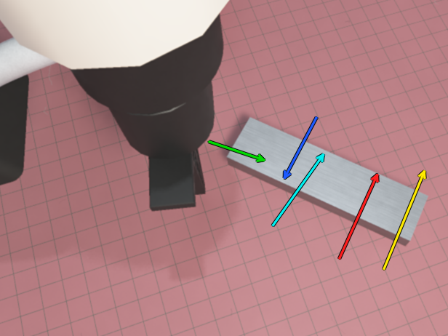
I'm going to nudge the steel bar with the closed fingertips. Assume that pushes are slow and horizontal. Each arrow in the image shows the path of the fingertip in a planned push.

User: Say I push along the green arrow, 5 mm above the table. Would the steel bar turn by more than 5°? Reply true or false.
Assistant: false
